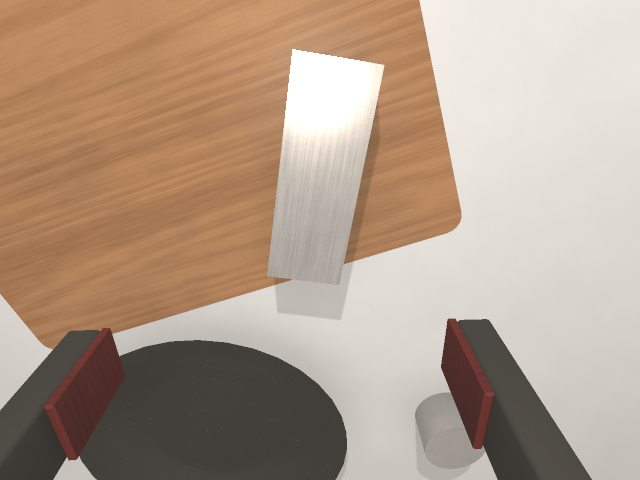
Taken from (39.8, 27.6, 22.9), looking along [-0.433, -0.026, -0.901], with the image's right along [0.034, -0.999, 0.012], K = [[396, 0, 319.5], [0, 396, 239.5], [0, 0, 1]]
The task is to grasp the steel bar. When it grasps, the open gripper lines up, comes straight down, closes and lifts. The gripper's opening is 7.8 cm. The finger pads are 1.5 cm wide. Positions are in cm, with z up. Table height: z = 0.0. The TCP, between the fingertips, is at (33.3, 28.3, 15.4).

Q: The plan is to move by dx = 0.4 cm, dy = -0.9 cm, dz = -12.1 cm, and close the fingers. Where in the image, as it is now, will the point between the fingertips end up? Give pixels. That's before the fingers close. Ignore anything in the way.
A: (317, 180)

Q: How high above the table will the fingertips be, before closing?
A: 3.3 cm

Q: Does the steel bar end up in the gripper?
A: No.
